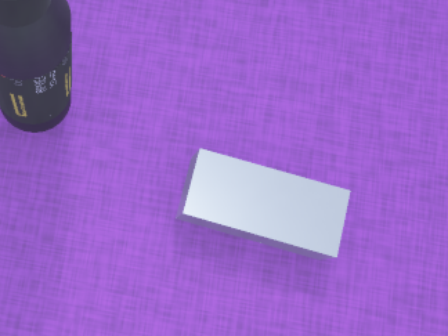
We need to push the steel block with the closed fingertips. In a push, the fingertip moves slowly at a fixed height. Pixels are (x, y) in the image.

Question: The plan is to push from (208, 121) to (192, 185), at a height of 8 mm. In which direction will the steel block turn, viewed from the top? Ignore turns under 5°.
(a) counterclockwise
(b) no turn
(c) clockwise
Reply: a
